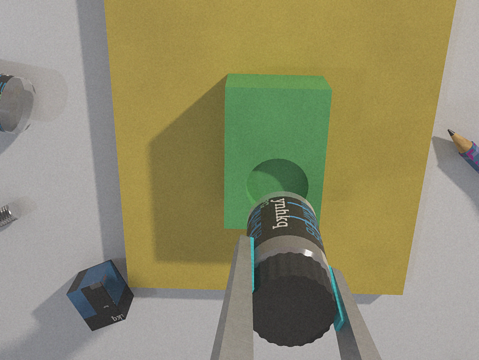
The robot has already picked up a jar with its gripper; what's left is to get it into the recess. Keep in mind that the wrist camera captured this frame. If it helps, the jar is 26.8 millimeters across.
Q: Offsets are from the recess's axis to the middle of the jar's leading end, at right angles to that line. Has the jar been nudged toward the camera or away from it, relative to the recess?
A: Away from it

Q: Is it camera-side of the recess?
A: No.

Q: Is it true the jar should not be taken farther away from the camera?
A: Yes
